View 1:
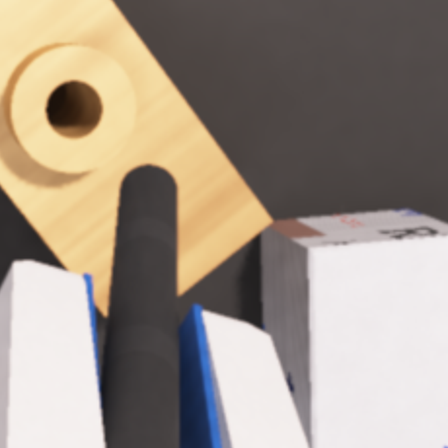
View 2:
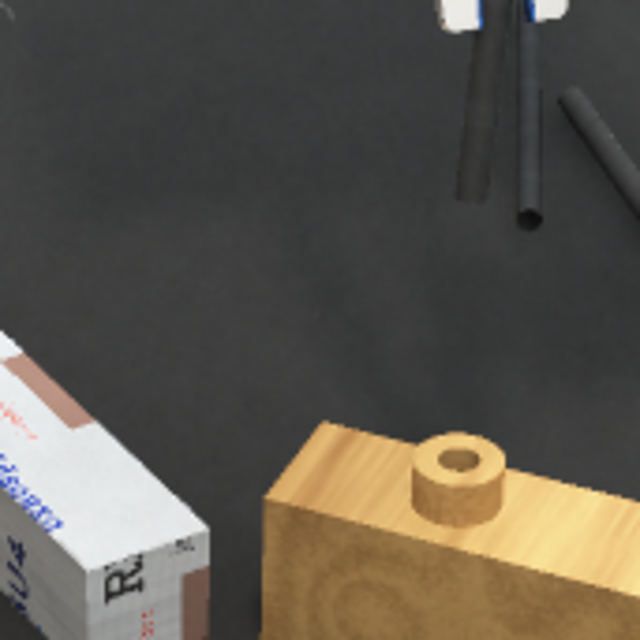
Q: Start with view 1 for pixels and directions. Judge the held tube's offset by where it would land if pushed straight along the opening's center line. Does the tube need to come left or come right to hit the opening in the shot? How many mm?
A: Right, 1.2 mm
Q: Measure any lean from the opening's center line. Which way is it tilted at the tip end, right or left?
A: right
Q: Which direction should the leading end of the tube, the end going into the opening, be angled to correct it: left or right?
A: left
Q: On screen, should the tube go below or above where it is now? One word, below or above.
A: above
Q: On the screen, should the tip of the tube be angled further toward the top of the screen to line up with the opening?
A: No
